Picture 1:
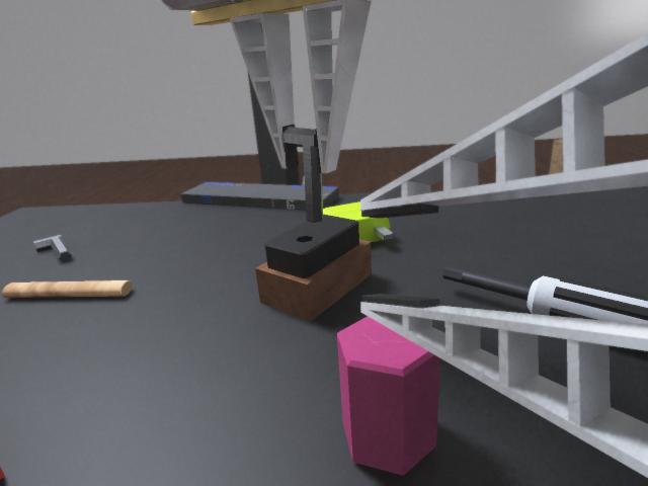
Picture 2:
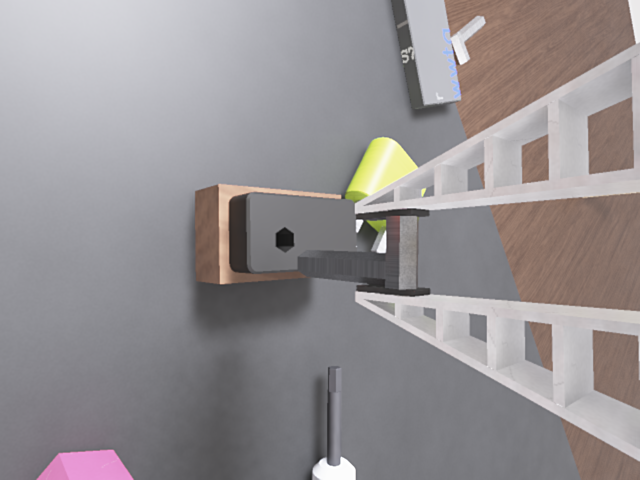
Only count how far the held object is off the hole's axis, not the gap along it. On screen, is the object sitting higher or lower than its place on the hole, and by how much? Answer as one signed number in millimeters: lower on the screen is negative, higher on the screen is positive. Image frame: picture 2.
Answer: -8 mm
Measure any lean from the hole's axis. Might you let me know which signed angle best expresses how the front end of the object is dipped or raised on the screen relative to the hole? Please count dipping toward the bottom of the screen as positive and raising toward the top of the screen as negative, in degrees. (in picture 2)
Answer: -1.7°
